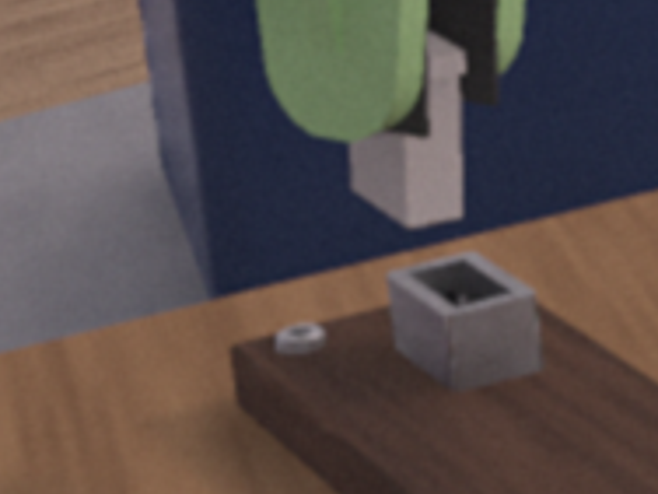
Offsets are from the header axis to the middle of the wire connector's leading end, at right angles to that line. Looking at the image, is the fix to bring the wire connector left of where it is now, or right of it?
The fix is to bring it right.
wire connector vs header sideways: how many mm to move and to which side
4 mm, right
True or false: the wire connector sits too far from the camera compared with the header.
False
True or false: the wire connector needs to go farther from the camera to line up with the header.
True
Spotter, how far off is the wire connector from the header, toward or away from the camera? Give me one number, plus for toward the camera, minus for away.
+5 mm
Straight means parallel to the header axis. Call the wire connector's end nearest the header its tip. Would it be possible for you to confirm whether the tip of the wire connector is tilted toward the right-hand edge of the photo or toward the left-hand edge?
It is tilted toward the left-hand edge.
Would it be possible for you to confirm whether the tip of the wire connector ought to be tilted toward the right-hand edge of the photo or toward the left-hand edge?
It ought to be tilted toward the right-hand edge.
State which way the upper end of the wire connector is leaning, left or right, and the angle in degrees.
Right, 5 degrees
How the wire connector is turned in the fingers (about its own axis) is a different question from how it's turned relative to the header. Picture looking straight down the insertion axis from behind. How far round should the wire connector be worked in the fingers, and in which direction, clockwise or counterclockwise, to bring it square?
29° counterclockwise
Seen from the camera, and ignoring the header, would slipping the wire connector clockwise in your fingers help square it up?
No
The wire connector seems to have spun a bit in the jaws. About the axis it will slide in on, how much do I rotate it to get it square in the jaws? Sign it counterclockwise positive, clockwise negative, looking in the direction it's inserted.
29°
